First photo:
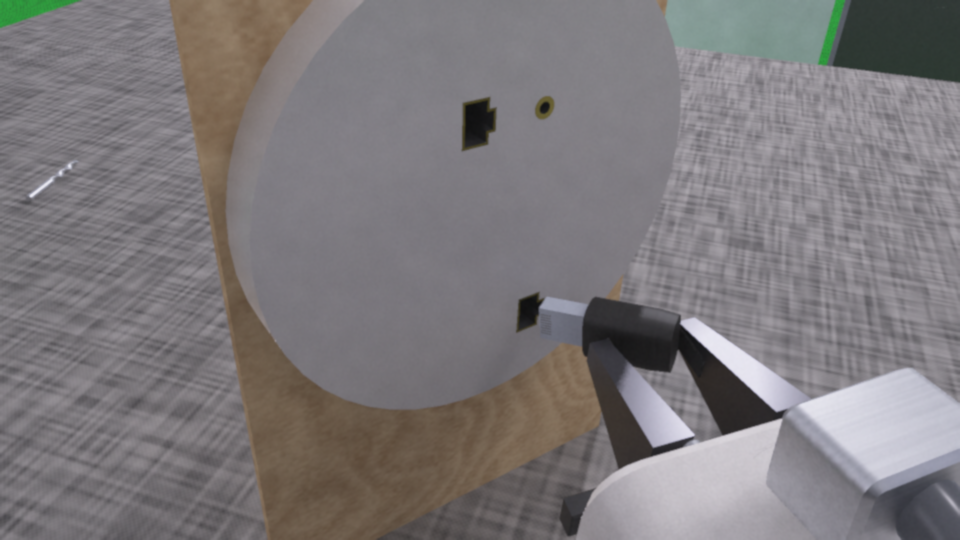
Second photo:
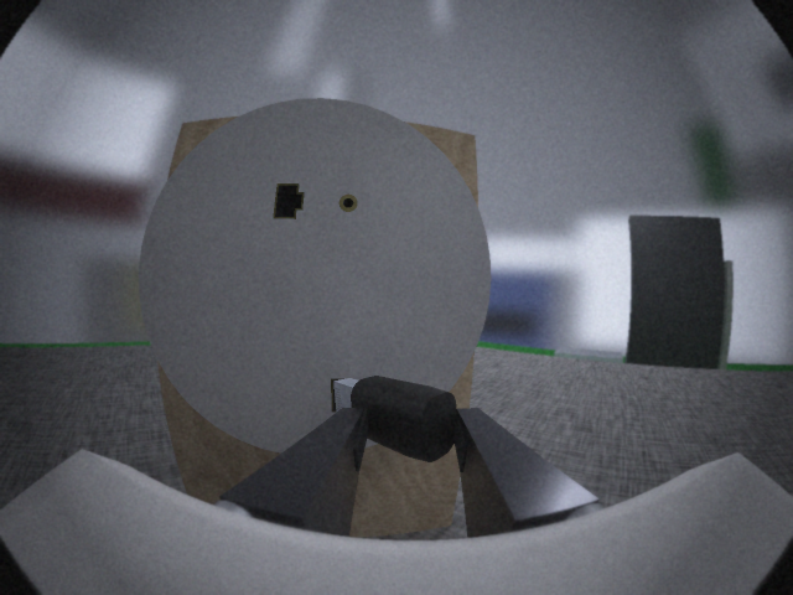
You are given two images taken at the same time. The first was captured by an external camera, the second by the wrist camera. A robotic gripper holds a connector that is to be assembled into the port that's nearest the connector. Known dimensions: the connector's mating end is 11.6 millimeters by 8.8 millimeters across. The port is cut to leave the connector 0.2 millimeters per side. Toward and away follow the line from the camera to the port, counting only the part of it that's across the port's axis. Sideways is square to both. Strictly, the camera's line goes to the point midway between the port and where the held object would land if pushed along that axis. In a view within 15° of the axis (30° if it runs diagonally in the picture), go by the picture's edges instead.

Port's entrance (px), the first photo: (527, 312)
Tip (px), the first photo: (542, 317)
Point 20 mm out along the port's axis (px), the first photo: (566, 345)
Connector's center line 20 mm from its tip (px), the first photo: (604, 329)
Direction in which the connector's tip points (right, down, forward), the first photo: [-0.91, -0.17, 0.38]
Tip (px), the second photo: (342, 395)
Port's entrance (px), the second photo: (342, 395)
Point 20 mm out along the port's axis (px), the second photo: (344, 418)
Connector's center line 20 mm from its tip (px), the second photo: (380, 409)
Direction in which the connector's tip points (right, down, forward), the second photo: [-0.69, 0.06, 0.72]
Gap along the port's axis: 7.8 mm
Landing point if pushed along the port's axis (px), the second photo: (342, 388)
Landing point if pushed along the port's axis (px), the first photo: (528, 304)
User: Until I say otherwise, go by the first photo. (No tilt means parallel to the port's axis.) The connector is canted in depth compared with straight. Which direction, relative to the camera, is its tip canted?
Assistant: Toward the camera
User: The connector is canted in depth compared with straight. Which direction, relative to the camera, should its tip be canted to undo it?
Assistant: Away from the camera
